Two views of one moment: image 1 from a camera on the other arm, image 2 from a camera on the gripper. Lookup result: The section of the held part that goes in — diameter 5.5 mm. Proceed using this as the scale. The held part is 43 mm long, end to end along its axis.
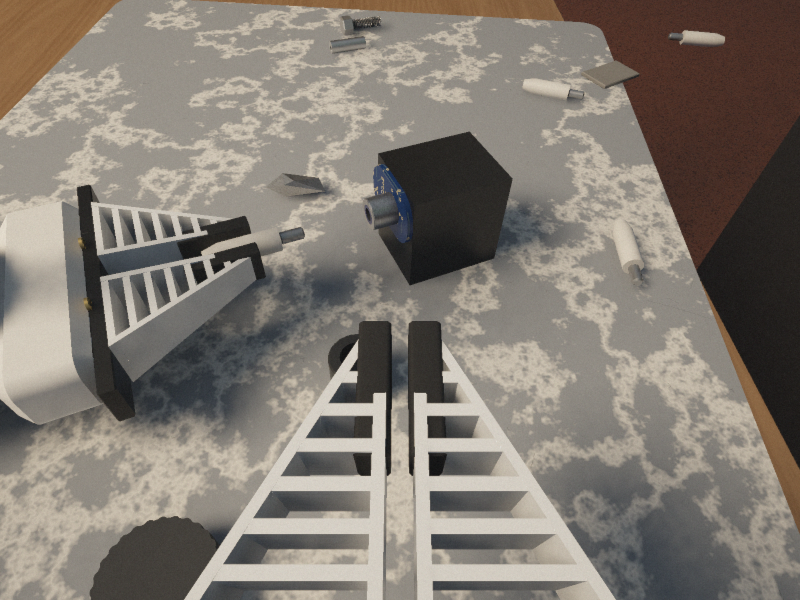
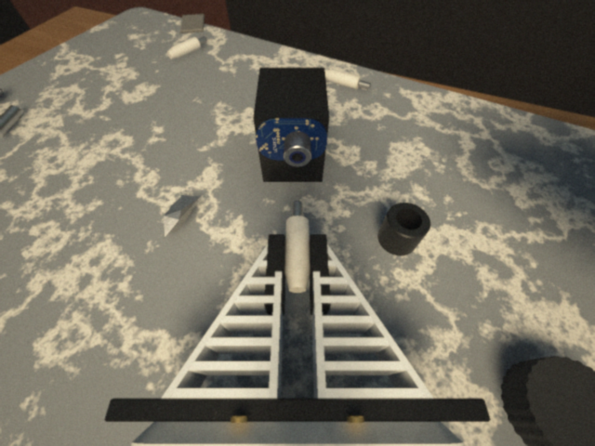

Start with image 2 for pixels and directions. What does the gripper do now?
It's lined up and straight, so slide it straight in.
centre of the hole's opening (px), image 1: [368, 214]
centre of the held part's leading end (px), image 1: [303, 232]
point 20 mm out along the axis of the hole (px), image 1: [326, 225]
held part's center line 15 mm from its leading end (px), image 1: [270, 241]
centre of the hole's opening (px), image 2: [297, 157]
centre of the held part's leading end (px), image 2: [297, 202]
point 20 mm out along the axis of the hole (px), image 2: [297, 185]
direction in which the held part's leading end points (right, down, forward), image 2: [0.00, -0.85, 0.53]
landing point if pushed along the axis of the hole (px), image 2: [297, 157]
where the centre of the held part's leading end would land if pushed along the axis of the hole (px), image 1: [368, 214]
